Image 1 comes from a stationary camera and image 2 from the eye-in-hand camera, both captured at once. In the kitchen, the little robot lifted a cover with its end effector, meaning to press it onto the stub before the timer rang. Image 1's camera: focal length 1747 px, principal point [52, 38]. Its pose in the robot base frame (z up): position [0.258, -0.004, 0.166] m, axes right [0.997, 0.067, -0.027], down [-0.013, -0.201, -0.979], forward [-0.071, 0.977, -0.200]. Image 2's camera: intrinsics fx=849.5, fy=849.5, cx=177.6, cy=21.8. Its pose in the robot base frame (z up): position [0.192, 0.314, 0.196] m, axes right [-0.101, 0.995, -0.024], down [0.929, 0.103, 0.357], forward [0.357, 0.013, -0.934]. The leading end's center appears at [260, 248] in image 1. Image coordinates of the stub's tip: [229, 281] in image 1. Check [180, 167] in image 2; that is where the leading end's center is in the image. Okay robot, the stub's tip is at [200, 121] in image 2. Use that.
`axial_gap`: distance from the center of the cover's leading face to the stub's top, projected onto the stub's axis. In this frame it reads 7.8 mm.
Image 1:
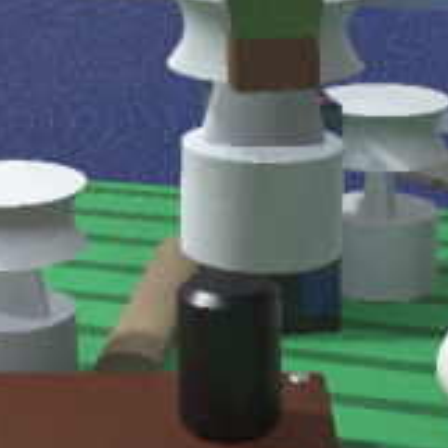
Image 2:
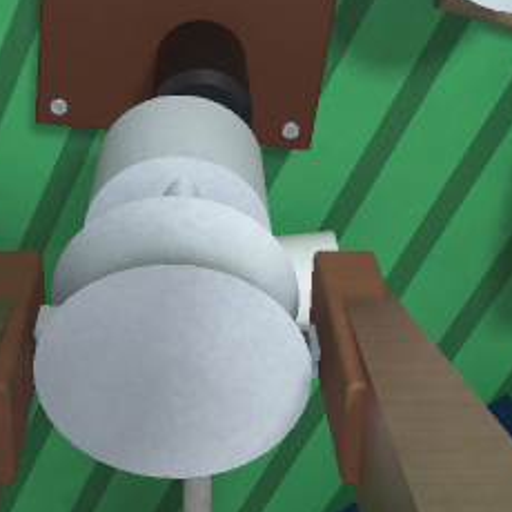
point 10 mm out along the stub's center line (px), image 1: [228, 232]
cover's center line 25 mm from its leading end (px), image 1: [263, 123]
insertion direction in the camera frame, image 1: [0.03, 0.98, 0.20]
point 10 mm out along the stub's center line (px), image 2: [200, 146]
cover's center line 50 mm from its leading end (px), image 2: [172, 370]
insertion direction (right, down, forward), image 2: [0.02, -0.36, 0.93]
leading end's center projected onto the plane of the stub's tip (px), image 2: [181, 146]
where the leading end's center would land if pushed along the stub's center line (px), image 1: [260, 286]
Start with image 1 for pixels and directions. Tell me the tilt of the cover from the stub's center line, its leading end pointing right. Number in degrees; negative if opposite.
-1
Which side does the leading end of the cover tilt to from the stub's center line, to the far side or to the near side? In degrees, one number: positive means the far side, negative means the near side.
0
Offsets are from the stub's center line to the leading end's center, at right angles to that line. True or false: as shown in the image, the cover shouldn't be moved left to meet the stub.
False
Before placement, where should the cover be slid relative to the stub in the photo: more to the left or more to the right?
It should be slid more to the left.
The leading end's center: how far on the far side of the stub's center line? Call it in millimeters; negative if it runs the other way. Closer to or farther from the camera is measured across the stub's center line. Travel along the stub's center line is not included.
-3.0
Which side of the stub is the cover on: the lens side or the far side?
the lens side
